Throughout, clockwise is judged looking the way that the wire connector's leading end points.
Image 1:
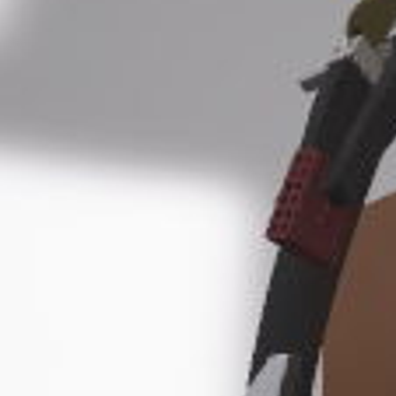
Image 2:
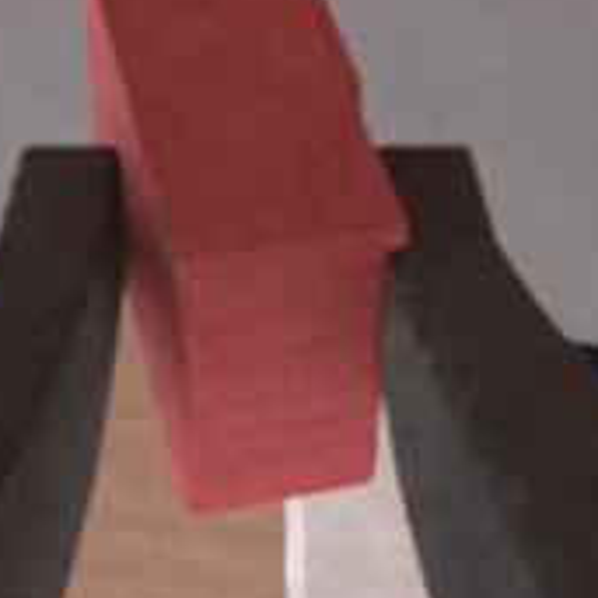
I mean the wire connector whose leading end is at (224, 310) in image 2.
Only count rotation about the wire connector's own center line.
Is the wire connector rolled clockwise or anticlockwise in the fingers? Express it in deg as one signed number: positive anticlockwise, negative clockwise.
13
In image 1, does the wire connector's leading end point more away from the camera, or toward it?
toward
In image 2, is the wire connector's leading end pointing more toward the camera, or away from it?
away
